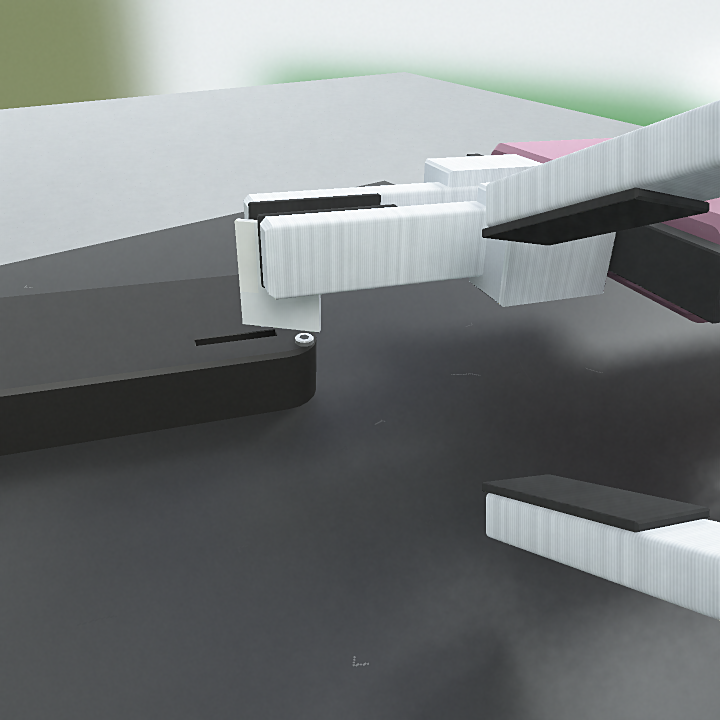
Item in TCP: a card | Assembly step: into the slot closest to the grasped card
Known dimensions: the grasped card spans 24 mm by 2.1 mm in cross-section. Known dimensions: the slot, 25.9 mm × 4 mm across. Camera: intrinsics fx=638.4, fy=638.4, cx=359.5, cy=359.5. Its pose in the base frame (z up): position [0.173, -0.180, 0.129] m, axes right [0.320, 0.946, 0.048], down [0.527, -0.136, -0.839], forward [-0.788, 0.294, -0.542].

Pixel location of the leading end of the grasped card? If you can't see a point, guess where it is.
[281, 327]
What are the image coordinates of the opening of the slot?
[236, 337]
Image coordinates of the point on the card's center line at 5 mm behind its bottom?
[281, 311]
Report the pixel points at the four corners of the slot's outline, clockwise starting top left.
[194, 339], [274, 329], [277, 335], [196, 345]
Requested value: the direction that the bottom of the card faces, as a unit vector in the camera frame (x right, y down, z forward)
[-0.01, 0.88, 0.47]
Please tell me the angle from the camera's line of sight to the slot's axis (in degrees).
59°
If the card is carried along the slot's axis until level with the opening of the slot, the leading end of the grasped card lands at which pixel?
[282, 356]
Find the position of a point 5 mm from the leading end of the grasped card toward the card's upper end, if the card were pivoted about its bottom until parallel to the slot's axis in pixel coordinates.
[281, 312]
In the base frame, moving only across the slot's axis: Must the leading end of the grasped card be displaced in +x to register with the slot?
No
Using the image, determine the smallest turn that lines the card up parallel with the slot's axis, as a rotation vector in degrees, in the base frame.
[0, 5, 0]
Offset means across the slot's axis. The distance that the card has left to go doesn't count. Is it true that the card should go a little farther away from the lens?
Yes
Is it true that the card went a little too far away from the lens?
No
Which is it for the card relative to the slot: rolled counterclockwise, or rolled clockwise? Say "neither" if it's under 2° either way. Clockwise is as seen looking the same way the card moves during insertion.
Clockwise
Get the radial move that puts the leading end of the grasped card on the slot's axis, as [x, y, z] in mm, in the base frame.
[-14.8, -11.7, 0.0]
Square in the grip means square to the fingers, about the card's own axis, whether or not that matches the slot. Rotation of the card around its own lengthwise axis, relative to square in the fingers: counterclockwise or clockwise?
Clockwise
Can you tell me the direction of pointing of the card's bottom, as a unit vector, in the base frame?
[0.09, 0.00, -1.00]
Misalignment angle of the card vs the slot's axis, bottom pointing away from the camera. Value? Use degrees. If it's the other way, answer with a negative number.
-5
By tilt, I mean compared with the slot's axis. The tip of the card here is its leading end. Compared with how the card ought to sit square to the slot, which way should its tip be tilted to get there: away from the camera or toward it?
Away from the camera
